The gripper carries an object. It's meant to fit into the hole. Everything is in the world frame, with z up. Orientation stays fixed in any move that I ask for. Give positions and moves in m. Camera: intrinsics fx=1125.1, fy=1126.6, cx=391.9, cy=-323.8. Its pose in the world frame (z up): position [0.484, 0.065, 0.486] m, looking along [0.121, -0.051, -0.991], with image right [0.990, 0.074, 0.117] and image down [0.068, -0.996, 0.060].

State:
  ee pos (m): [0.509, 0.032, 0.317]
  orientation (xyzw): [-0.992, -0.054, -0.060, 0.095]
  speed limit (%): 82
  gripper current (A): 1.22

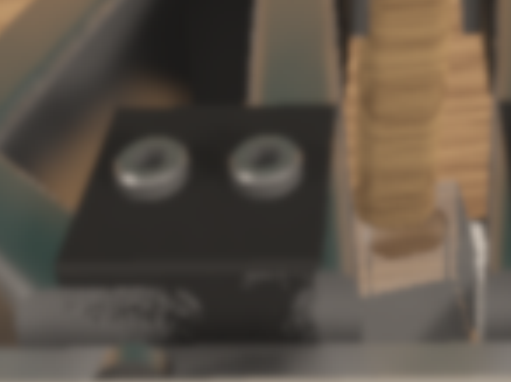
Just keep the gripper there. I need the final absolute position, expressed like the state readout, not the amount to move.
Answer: [0.509, 0.032, 0.317]
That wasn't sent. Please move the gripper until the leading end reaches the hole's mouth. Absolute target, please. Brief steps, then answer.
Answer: Now at [0.509, 0.032, 0.317]
Move by [0.004, -0.005, -0.004]
x: 0.509 + 0.004 = 0.513
y: 0.032 - 0.005 = 0.027
z: 0.317 - 0.004 = 0.313
Final answer: [0.513, 0.027, 0.313]
